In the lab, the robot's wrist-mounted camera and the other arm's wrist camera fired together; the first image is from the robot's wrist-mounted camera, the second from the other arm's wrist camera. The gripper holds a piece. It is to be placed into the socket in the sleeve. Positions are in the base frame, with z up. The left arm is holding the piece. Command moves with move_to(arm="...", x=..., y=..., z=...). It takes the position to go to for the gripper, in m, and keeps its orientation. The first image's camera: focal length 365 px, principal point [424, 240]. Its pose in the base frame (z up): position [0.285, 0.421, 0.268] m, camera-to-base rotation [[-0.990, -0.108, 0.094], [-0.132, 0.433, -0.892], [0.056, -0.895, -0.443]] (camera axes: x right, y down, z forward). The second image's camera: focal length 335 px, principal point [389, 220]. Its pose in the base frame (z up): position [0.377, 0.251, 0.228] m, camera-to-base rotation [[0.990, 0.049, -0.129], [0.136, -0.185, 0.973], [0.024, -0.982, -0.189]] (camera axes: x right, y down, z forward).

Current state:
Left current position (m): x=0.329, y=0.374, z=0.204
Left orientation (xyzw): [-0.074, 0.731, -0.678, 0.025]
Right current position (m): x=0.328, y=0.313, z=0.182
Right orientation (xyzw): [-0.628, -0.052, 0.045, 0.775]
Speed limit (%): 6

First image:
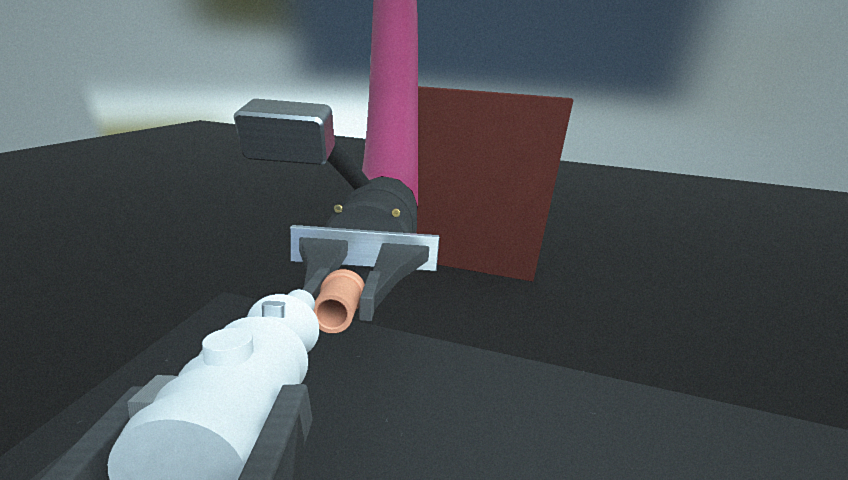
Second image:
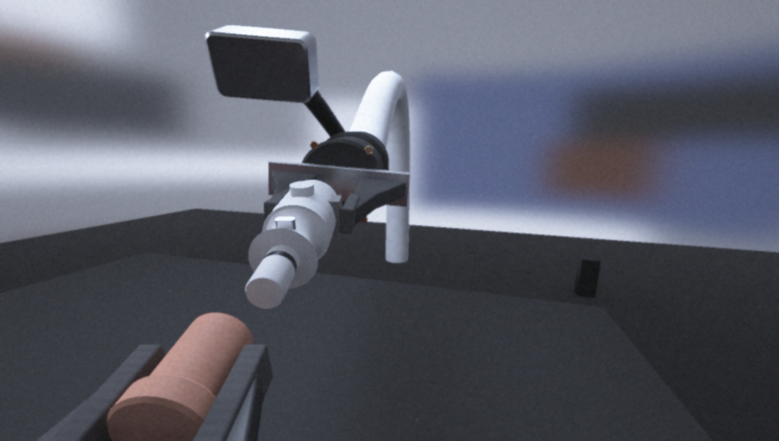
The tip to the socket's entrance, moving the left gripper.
move_to(arm="left", x=0.321, y=0.367, z=0.195)
